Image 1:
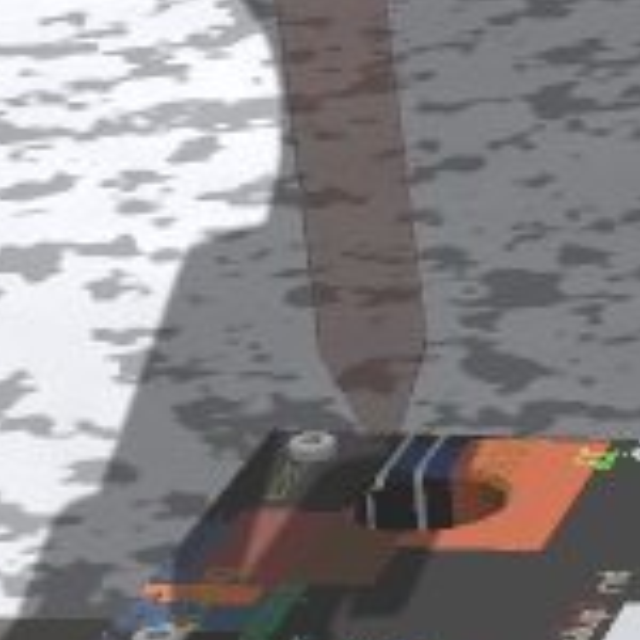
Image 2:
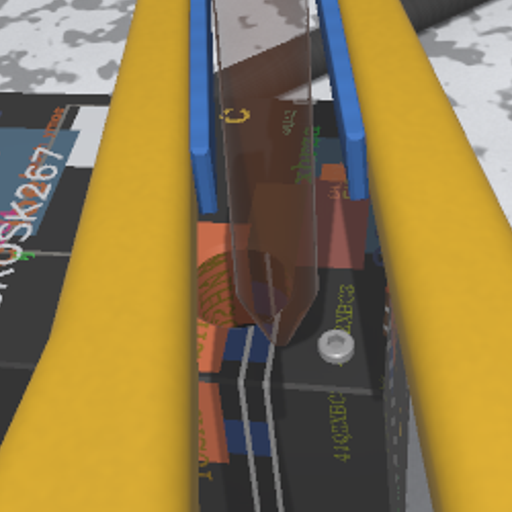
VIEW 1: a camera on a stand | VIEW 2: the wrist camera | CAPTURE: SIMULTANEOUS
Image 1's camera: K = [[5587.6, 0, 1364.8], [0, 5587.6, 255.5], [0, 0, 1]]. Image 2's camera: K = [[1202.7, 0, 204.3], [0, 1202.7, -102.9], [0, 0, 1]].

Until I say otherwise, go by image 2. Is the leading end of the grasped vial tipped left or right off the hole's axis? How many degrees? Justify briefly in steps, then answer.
Leading end at (279, 338)
30 mm back along its center line: (267, 129)
If it were straight, that would be at (256, 125)
The difference has a component of 10.9 px right
At about 9.83 px/mm, that's 10.9 / 9.83 = 1.1 mm
Its top leans asin(1.1 / 30) = 2° that way, so its leading end points left
Answer: left, 2 degrees
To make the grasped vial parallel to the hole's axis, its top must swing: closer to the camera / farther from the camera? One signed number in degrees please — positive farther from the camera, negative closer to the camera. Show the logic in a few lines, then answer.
If it were straight, the grasped vial would be seen about 43° from end-on
It's seen about 42° from end-on
Its top leans 43 - 42 = 1° closer to the camera, so its leading end points farther from the camera
Answer: +1
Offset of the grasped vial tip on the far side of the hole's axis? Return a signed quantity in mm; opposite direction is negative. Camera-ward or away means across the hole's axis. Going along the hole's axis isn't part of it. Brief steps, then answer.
Image 2: leading end at (279, 338), hole at (238, 282)
Image 1: leading end at (384, 438), hole at (428, 498)
Let g be the gap along the axis, d the offset away from image 2's camera, and s the offset to the right in image 2
s ≈ 4.0 mm
In image 2 it looks -6.5 mm out along the axis: 0.71 g + 0.7 d - 0.01 s = -6.5
In image 1 it looks 5.4 mm out along the axis: 0.93 g - 0.37 d + 0.03 s = 5.4
Solving: g = 1.4 mm, d = -10.7 mm
Answer: -10.7
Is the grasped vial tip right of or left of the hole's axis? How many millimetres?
right, 4.0 mm
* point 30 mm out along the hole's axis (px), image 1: (400, 158)
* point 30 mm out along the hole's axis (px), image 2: (212, 81)
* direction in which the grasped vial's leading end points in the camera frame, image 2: [0.07, 0.88, 0.47]
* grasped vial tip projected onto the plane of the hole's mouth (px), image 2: (280, 347)
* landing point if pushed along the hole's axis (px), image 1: (386, 454)
